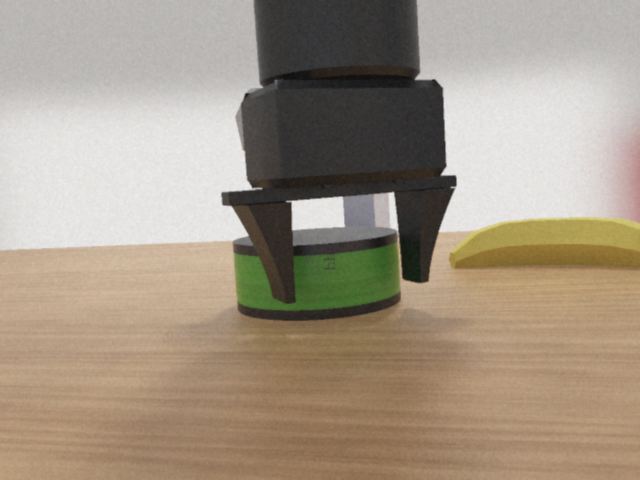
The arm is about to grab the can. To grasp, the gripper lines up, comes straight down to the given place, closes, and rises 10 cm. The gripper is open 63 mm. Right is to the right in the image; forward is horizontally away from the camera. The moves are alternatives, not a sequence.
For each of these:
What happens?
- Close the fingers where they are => It slips out as the fingers close.
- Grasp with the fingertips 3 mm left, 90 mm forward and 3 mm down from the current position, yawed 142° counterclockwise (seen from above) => It slips out as the fingers close.
